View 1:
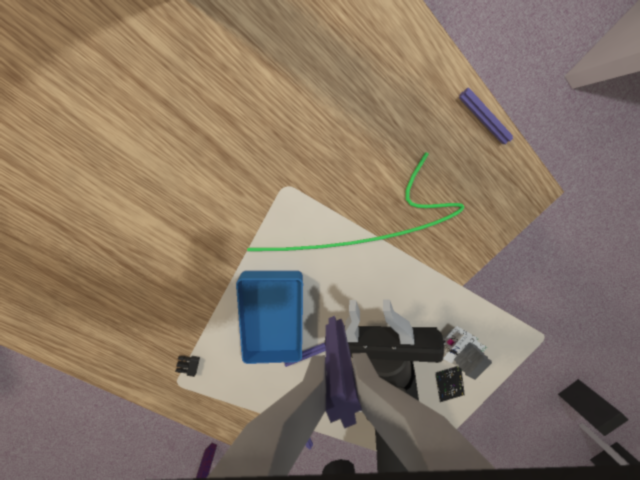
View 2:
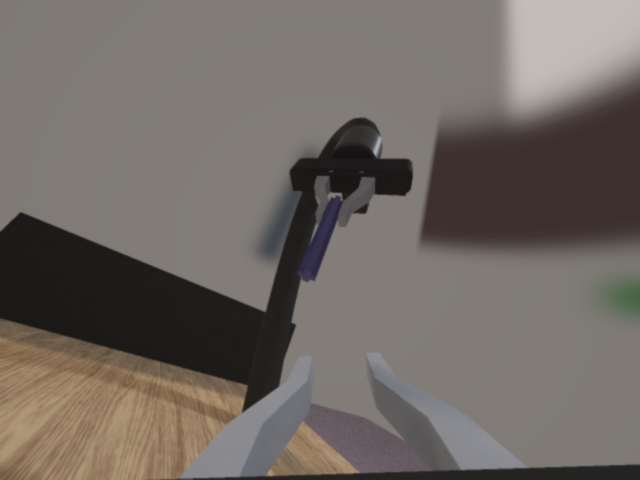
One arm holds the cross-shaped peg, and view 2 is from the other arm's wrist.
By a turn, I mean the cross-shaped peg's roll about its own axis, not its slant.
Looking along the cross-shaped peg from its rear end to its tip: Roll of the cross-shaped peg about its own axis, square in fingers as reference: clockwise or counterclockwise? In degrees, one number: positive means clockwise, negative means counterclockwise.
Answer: -19

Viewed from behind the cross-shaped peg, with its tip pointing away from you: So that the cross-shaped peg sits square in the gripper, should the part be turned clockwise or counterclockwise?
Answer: Clockwise

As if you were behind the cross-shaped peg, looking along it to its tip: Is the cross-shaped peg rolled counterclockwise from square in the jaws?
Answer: Yes

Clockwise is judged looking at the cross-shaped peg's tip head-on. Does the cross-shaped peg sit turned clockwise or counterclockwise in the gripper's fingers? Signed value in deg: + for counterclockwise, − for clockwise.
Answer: -19
